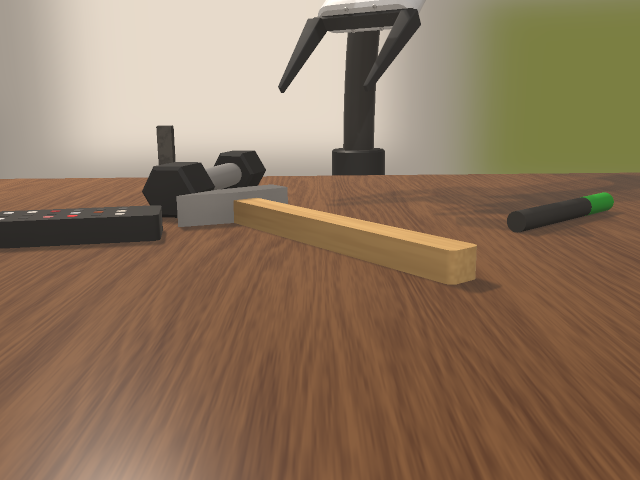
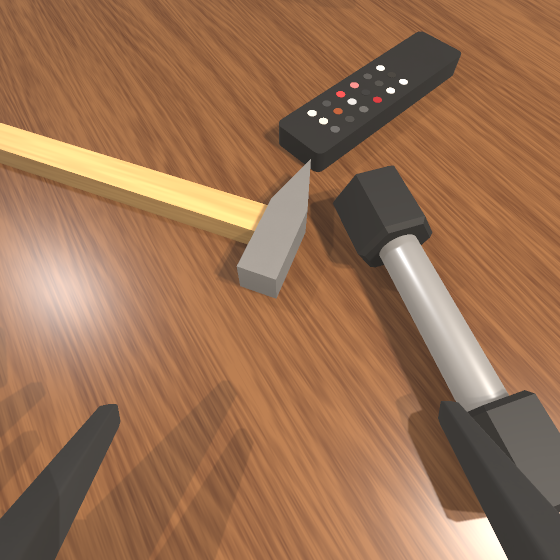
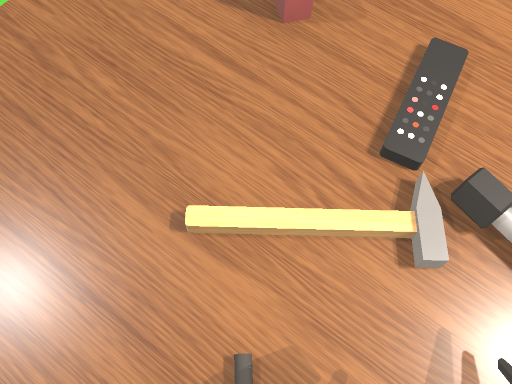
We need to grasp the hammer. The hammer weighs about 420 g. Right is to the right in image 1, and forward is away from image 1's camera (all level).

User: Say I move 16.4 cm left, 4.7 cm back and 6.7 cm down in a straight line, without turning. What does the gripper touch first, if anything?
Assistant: The dumbbell
